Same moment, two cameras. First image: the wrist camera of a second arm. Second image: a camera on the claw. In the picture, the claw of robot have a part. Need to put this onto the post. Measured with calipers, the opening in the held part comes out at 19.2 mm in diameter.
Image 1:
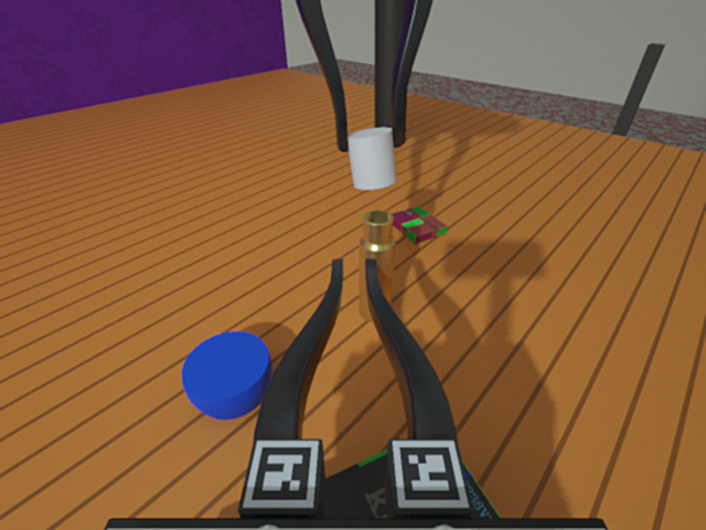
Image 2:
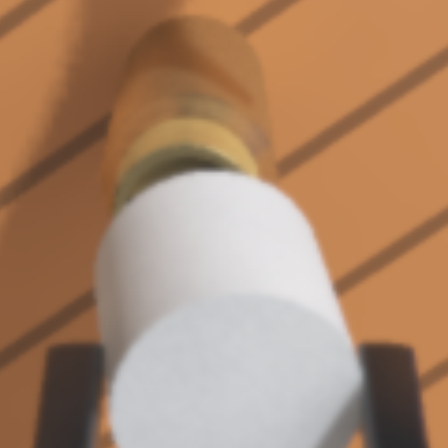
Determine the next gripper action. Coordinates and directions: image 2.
Tilt the part's back end 6.5° left and 10.4° toward the camera, pivoting on its leading end. Move the part 2.4 mm left. Then guide it straight on.
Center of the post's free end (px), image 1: (378, 217)
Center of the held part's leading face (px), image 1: (375, 182)
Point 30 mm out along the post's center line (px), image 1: (380, 169)
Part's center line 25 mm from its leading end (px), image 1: (369, 136)
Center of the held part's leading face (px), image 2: (207, 273)
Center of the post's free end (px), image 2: (186, 217)
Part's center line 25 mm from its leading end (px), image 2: (235, 396)
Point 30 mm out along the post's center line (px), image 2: (183, 295)
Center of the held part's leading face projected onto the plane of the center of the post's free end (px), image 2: (207, 218)
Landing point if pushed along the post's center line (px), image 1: (374, 217)

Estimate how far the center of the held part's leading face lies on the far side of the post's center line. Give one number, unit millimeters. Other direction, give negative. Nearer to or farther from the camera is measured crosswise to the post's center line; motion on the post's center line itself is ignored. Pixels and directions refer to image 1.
-0.6

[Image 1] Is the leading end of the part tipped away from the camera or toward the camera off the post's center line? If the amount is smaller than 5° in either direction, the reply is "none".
Toward

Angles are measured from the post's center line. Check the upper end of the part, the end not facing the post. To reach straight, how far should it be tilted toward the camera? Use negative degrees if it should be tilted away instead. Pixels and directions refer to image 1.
8.4°
